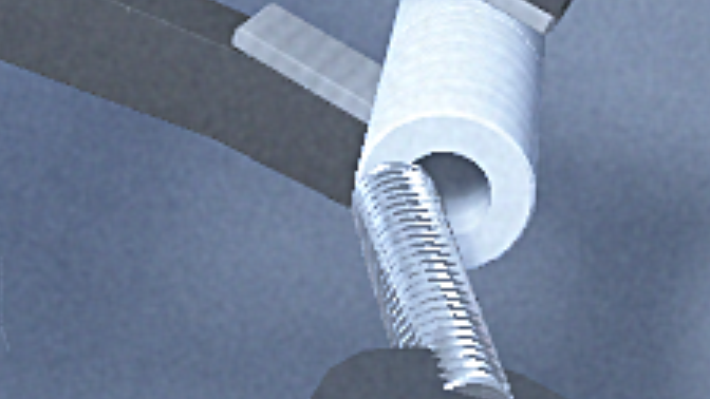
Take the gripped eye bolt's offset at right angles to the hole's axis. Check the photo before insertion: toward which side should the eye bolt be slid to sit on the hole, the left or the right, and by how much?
The right, 5 mm
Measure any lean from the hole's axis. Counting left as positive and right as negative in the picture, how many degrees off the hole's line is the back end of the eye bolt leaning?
-16°
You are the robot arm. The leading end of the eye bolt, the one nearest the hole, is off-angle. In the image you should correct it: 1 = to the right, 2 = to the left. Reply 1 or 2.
1
